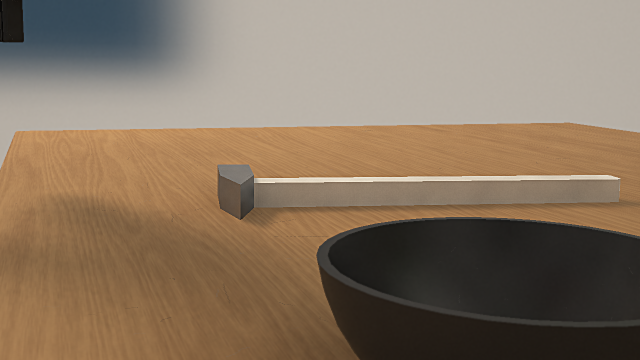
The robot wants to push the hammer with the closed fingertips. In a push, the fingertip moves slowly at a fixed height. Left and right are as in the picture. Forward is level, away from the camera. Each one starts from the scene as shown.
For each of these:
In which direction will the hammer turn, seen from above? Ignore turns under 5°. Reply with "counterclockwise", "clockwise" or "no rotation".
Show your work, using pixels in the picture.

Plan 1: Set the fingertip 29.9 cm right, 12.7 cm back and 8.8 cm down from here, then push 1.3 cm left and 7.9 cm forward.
Center of mass: [271, 188]
Path: [449, 203] to [411, 181]
Looking along the push, its line passes 9.8 cm right of the center of mass.
Pushing on the right turns it counterclockwise.
Answer: counterclockwise

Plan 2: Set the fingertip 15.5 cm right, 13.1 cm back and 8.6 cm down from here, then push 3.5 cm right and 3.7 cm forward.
Center of mass: [271, 188]
Path: [197, 196] to [263, 186]
Looking along the push, its line passes 0.3 cm left of the center of mass.
That leaves almost no lever to turn it.
Answer: no rotation
